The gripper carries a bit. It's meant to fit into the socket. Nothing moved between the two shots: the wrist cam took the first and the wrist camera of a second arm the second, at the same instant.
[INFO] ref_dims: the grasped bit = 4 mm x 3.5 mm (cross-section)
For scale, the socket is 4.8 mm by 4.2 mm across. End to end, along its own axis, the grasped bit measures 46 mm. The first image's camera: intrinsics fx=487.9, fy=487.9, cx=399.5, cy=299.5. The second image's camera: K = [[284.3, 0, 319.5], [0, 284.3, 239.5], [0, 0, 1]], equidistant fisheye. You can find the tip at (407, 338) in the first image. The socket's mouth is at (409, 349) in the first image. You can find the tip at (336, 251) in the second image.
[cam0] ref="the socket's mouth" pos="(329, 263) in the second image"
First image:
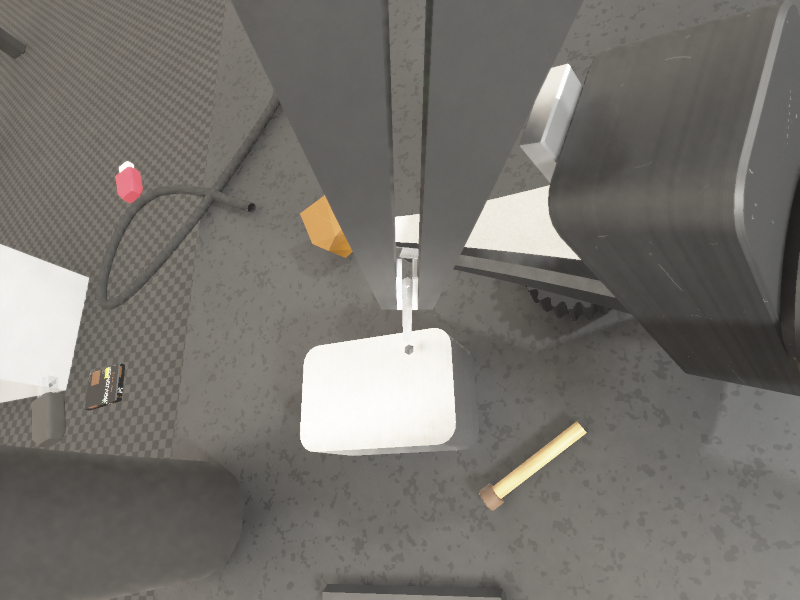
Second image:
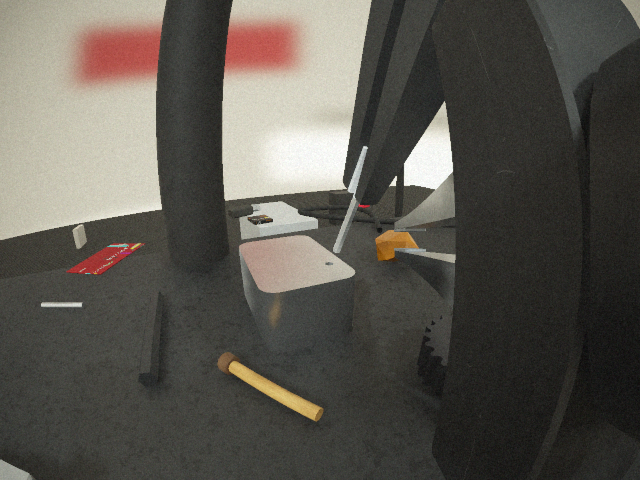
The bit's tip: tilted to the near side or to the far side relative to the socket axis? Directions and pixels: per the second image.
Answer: Far side
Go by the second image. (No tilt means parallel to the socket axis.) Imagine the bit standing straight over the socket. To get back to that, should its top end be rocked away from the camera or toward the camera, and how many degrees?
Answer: Away from the camera, 18.2 degrees.
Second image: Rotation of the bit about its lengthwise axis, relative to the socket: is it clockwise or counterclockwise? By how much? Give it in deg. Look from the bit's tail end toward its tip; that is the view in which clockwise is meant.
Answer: Can't tell exactly from this view: somewhere between 4.0° clockwise and 24.0° counterclockwise. I'd look again from closer, or from another side.
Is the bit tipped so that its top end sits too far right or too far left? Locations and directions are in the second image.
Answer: right
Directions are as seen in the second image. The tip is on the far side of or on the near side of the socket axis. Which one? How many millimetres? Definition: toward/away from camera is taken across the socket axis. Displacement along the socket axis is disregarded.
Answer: Near side, 0.9 mm
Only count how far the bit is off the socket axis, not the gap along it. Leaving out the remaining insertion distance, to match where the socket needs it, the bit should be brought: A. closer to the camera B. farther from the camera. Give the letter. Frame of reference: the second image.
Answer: B
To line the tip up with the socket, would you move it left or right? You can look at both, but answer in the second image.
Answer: Left
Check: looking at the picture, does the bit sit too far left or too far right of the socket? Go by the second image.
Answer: Too far right
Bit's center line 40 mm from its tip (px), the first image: (407, 291)
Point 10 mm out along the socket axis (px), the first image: (399, 343)
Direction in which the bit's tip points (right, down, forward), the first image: [0.01, 0.48, 0.88]
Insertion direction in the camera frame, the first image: [0.41, 0.32, 0.85]
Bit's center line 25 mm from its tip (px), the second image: (352, 210)
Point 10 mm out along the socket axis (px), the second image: (329, 245)
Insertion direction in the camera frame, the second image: [0.01, 0.95, 0.31]
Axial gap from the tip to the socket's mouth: 7.4 mm
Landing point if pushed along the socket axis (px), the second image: (335, 264)
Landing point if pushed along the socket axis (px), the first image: (414, 342)
